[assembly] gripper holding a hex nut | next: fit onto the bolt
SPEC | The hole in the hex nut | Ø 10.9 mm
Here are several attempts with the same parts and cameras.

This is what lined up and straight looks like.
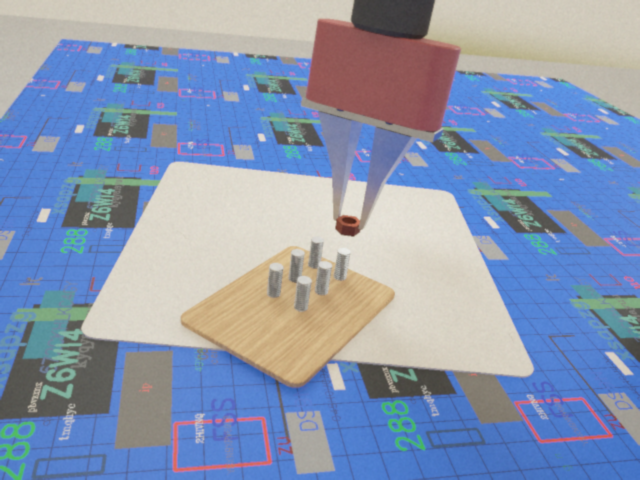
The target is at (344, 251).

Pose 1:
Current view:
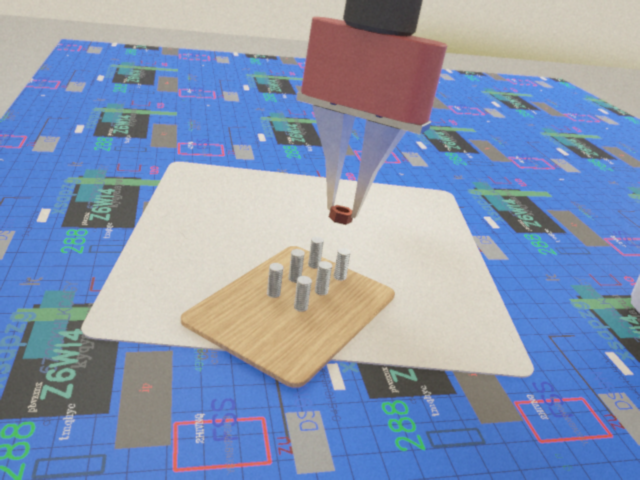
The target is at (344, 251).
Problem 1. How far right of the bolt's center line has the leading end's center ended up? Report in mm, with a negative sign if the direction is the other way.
-6.7
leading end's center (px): (340, 220)
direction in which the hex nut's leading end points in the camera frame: [-0.22, 0.88, 0.42]
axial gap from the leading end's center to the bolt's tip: 13.9 mm
